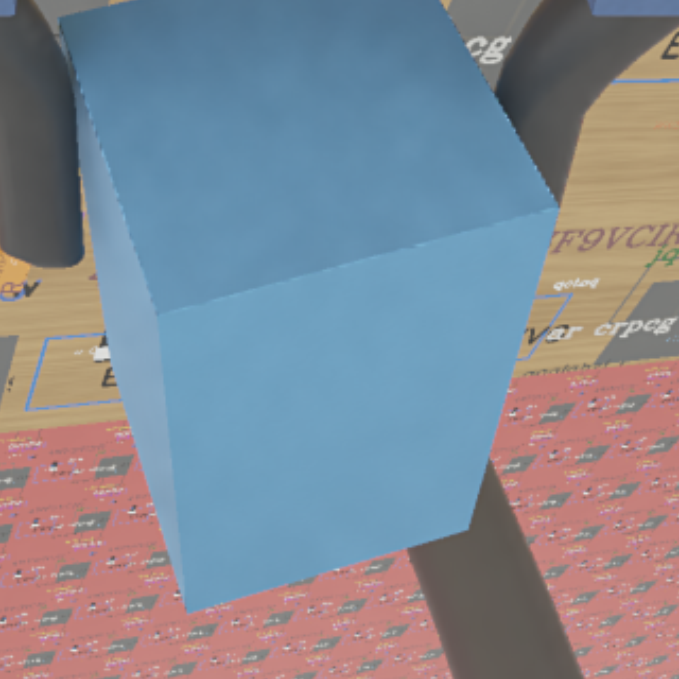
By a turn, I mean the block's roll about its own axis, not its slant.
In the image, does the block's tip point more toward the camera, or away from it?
away
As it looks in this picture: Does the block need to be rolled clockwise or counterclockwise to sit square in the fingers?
clockwise
